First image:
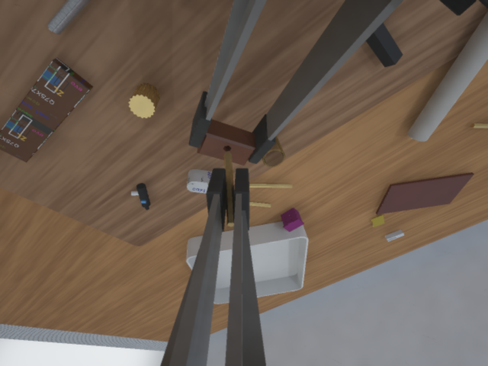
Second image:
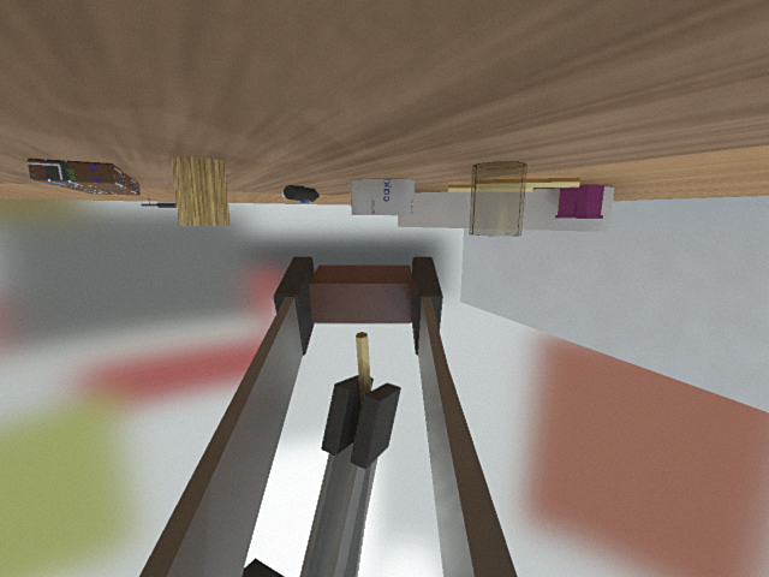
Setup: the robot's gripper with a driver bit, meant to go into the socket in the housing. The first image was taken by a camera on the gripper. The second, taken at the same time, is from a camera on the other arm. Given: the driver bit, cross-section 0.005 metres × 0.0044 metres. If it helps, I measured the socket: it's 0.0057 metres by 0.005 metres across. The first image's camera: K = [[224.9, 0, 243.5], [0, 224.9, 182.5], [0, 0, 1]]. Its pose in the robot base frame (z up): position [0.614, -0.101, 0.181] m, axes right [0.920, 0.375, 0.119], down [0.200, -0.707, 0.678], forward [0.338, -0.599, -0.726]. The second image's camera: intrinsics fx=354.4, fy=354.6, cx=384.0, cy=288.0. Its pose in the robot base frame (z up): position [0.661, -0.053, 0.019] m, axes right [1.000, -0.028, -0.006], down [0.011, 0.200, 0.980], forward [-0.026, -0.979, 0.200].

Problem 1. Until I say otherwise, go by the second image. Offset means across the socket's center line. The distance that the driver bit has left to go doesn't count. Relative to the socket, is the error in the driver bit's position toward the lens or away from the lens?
Toward the lens
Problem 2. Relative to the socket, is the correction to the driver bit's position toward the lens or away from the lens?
Away from the lens
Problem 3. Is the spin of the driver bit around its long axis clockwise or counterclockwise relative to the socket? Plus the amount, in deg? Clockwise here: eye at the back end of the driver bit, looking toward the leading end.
Unclear from this view: somewhere between 29° clockwise and 11° counterclockwise. A closer look or another angle would help.
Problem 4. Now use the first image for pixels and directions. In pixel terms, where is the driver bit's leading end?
(227, 154)
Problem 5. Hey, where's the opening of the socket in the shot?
(227, 148)
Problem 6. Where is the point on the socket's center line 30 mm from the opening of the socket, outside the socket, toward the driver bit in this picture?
(227, 185)
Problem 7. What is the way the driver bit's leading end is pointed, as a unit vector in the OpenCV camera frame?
[-0.09, -0.80, 0.59]
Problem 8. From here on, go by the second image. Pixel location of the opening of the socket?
(361, 317)
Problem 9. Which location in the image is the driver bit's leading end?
(361, 334)
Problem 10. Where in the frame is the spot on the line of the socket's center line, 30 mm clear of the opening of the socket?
(363, 383)
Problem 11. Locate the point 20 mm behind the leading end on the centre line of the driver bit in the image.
(364, 379)
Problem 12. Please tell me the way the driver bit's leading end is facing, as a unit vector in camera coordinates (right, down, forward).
[-0.04, -0.93, -0.37]
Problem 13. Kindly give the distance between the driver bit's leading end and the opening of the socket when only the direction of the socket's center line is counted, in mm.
6.6 mm
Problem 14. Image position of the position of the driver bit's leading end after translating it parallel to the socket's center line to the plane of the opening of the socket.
(361, 318)
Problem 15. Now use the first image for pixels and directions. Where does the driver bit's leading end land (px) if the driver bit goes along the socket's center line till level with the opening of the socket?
(227, 147)
